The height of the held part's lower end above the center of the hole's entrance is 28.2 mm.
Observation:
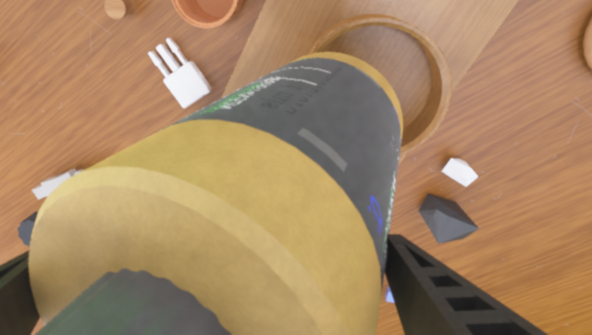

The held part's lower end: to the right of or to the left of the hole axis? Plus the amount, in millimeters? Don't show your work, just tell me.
left, 21.7 mm
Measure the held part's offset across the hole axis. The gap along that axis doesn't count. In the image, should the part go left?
No
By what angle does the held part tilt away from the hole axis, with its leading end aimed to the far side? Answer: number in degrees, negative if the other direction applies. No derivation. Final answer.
+3
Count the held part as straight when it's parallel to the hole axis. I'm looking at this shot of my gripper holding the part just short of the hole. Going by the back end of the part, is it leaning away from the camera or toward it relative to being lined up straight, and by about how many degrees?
Toward the camera, 3°
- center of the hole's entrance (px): [372, 94]
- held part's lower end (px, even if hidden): [329, 121]
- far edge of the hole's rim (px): [380, 154]
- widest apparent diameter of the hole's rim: 139 px
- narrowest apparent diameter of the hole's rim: 128 px
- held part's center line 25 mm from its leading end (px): [314, 141]
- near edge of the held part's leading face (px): [319, 56]
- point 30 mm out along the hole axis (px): [379, 114]
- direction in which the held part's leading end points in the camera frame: [0.35, -0.29, 0.89]
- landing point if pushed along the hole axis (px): [330, 102]
